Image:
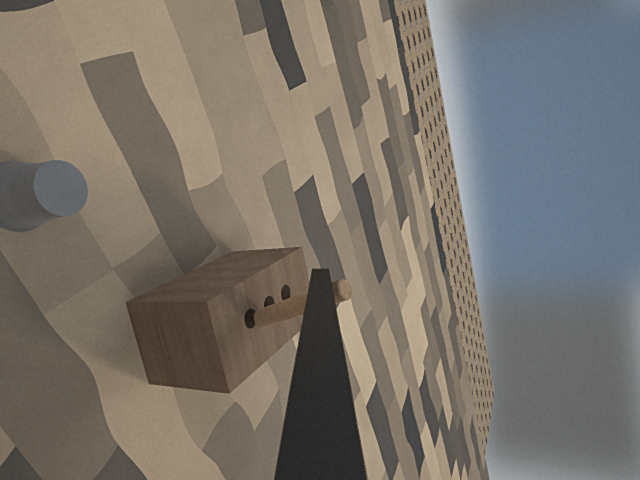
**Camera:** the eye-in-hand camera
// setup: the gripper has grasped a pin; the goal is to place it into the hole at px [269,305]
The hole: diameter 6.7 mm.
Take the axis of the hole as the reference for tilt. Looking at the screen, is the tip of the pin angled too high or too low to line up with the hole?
Too low
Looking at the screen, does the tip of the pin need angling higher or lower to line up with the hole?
Higher
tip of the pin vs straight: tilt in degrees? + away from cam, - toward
+12.5°
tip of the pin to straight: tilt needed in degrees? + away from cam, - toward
-12.5°
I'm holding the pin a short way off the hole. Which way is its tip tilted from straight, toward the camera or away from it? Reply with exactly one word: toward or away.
away
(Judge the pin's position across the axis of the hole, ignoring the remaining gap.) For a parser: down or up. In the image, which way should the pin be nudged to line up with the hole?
up
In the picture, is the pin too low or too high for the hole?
It's too low in the picture.
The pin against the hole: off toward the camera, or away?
toward the camera
